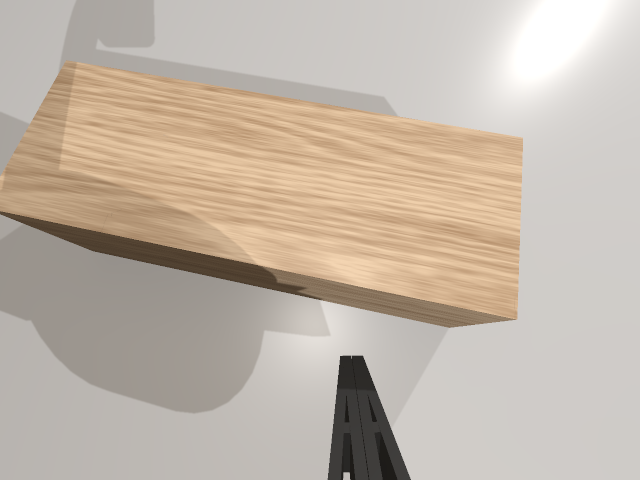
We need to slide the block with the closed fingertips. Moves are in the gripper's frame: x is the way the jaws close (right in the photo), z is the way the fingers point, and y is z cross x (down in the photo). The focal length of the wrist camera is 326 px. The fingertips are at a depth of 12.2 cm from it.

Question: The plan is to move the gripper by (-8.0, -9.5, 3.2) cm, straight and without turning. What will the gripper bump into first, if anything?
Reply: The block

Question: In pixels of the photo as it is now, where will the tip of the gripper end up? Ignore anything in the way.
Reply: (113, 98)

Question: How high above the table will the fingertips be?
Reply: 6.1 cm

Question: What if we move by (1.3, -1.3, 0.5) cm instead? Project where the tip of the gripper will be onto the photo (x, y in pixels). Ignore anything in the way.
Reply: (386, 333)
